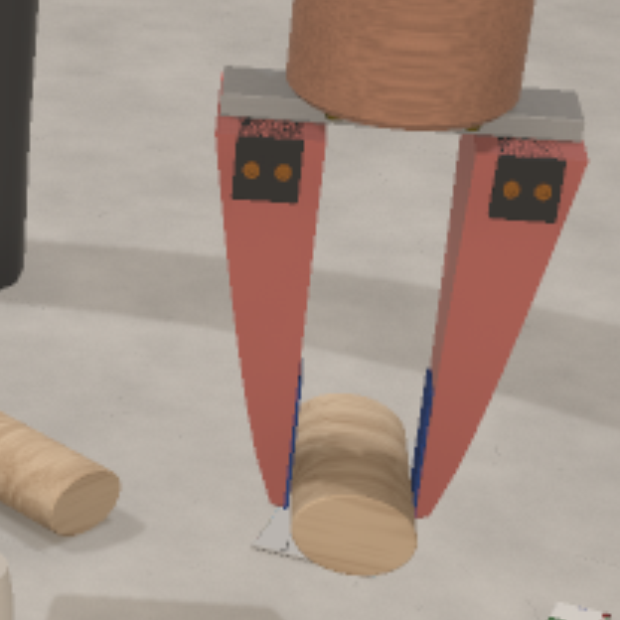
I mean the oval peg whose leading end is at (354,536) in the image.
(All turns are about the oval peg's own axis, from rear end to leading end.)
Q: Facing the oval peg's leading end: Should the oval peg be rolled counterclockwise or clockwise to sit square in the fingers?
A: Counterclockwise
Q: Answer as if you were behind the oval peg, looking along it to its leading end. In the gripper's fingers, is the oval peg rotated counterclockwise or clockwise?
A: Counterclockwise
